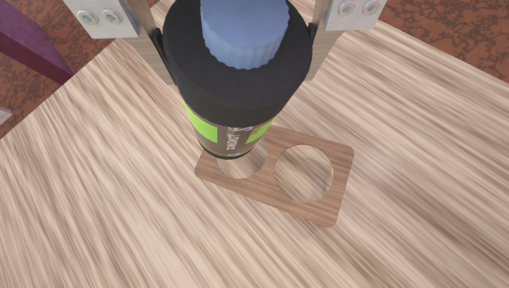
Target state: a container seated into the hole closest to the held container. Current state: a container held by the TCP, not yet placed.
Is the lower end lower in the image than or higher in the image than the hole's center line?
higher
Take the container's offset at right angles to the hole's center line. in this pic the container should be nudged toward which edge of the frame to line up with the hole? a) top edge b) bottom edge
b
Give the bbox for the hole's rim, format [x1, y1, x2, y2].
[215, 126, 267, 178]
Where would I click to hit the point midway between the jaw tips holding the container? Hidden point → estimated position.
(239, 78)
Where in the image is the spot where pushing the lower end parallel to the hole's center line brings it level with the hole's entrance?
(241, 145)
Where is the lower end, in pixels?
(228, 129)
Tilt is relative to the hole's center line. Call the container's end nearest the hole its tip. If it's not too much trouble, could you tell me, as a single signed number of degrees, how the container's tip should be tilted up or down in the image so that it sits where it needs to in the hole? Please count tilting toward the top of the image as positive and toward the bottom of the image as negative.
-5°
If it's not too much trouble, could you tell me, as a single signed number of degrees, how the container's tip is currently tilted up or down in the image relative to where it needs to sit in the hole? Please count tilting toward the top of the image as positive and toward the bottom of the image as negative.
+5°
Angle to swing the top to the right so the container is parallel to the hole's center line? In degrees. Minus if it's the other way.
-21
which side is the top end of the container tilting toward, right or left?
right
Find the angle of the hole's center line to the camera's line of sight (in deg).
22
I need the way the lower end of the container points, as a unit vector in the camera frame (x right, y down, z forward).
[-0.16, 0.22, 0.96]
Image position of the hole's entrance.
(240, 151)
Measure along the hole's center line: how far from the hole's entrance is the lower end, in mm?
Can't tell exactly from this far: about 33 to 58 mm. A closer look would settle it.
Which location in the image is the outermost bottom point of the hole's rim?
(240, 178)
